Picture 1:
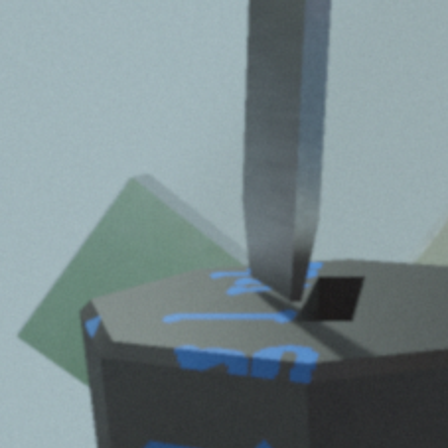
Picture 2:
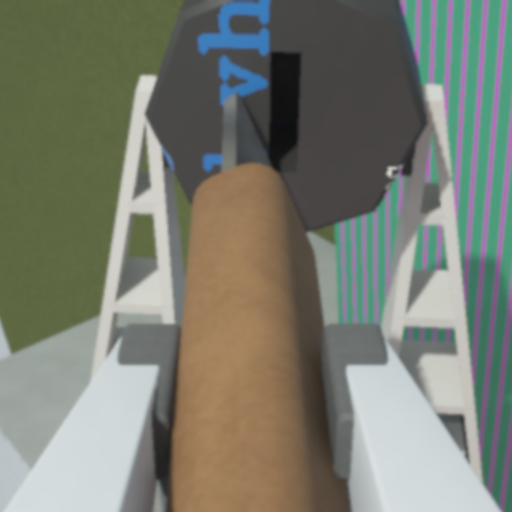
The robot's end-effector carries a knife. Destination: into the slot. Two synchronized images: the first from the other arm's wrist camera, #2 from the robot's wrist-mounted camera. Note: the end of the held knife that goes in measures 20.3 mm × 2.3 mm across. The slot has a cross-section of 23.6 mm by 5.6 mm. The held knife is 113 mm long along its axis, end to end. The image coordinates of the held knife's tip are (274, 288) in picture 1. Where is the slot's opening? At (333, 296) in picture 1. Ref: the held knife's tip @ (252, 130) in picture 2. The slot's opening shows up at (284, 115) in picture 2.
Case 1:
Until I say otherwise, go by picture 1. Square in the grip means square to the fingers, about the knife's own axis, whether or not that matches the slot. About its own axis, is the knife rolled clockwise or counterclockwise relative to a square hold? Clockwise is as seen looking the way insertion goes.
counterclockwise

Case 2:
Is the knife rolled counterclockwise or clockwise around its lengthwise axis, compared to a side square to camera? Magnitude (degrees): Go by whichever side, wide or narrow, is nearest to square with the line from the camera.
counterclockwise, 15.7°

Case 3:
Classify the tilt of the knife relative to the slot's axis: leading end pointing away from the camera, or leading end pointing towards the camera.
towards

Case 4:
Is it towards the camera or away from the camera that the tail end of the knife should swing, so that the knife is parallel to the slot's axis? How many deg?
towards, 2.4°

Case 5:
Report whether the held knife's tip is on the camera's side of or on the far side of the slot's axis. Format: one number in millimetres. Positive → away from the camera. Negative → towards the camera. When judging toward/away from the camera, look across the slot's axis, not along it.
-2.0

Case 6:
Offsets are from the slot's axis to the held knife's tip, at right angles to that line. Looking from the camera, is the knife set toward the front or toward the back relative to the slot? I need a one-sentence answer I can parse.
It is set toward the front.

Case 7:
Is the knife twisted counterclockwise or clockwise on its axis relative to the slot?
counterclockwise
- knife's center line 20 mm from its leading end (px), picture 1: (282, 82)
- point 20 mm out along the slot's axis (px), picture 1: (327, 96)
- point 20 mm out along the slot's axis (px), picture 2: (278, 165)
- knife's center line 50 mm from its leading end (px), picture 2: (256, 269)
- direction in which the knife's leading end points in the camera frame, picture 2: [-0.01, -0.63, 0.78]
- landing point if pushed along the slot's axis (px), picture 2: (252, 127)
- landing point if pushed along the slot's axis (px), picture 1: (274, 301)

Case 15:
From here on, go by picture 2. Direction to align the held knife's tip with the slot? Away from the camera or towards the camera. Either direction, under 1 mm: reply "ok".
towards

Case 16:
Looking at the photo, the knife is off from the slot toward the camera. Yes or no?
No

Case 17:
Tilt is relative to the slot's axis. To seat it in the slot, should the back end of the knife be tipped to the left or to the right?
left

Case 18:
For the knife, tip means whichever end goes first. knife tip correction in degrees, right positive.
4.7
